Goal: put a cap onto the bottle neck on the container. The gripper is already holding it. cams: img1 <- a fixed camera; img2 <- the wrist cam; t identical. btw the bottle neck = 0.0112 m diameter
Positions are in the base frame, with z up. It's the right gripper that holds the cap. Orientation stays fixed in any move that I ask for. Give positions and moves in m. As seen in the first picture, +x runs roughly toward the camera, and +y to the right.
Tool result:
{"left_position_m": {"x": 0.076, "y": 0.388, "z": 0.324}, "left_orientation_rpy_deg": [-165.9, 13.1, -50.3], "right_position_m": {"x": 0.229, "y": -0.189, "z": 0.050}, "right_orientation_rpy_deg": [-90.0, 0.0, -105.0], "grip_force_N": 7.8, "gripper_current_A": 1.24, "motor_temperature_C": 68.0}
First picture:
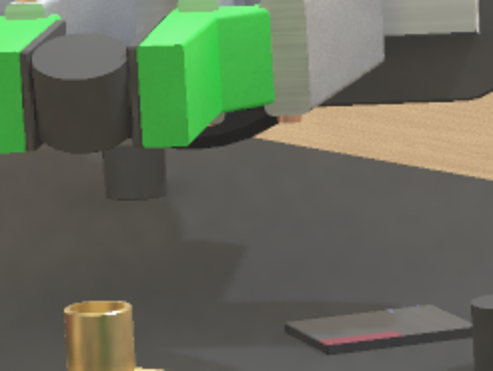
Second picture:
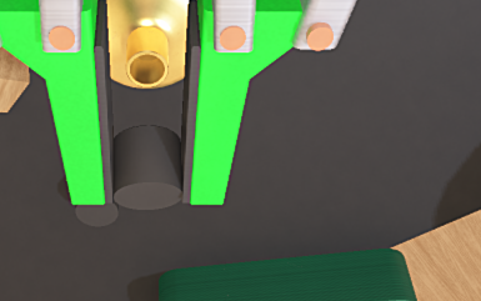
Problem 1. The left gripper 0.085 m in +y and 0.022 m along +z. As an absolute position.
{"x": 0.076, "y": 0.473, "z": 0.346}
